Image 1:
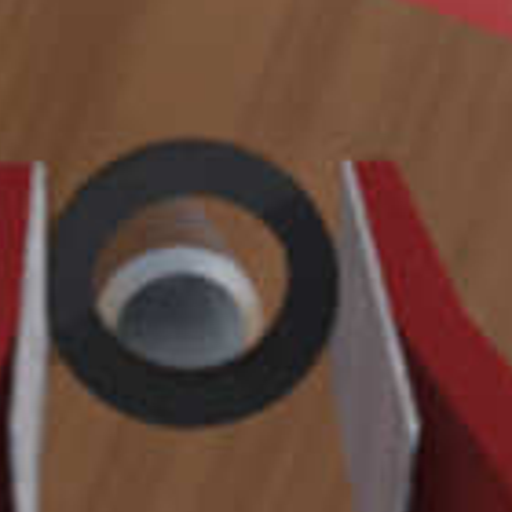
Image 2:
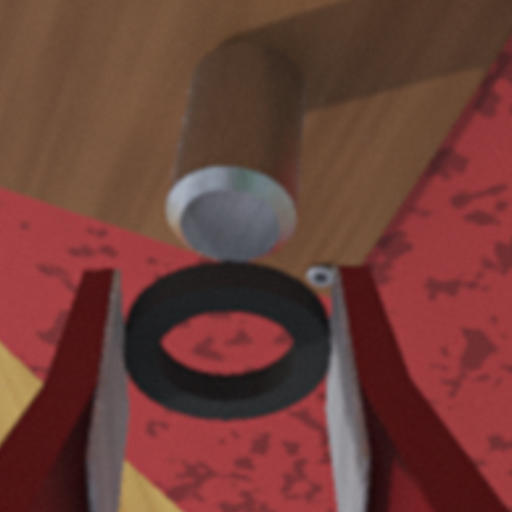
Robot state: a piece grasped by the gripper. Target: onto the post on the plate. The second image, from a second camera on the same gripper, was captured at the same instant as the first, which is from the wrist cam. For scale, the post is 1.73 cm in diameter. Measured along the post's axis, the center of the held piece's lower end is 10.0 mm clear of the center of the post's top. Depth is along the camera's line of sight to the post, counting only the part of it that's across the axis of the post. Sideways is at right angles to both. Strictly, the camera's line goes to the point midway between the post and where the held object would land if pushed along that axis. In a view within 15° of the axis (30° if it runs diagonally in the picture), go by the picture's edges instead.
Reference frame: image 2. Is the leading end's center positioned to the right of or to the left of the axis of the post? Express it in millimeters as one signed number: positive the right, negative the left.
+1.5
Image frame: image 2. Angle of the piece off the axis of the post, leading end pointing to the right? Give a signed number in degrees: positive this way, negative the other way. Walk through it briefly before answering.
Leading end at (227, 330)
10 mm back along its center line: (227, 391)
If it were straight, that would be at (219, 391)
The difference has a component of 8.6 px to the right
At about 8.01 px/mm, that's 8.6 / 8.01 = 1.1 mm
Its rear end leans asin(1.1 / 10) = 6° that way, so its leading end points to the left
Answer: -6
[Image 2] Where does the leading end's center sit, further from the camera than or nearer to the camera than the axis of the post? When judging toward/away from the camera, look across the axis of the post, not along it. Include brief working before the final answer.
Image 2: leading end at (227, 330), post at (229, 226)
Image 1: leading end at (190, 277), post at (180, 335)
Let g be the gap along the axis, d the offset away from image 2's camera, and s the offset to the right in image 2
s ≈ 1.5 mm
In image 2 it looks 13.4 mm out along the axis: 0.7 g + 0.71 d = 13.4
In image 1 it looks -4.5 mm out along the axis: 0.35 g - 0.82 d - 0.46 s = -4.5
Solving: g = 10.1 mm, d = 8.9 mm
Answer: Further
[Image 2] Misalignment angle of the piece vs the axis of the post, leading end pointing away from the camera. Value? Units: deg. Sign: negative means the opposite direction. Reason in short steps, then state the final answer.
Leading end at (227, 330)
10 mm back along its center line: (227, 391)
If it were straight, that would be at (219, 391)
The difference has a component of 0.5 px nearer to the camera
At about 4.87 px/mm, that's 0.5 / 4.87 = 0.1 mm
Its rear end leans asin(0.1 / 10) = 1° that way, so its leading end points further from the camera
Answer: +1
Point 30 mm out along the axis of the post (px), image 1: (232, 447)
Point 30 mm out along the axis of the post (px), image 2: (203, 411)
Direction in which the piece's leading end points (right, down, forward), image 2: [0.02, -0.68, 0.73]
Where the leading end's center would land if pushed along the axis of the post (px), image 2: (234, 274)
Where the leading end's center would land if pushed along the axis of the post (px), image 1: (174, 248)
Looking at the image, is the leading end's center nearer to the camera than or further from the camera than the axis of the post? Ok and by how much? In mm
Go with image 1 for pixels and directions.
8.5 mm nearer
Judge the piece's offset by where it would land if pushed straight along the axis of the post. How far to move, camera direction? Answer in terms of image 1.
8.5 mm away from the camera.
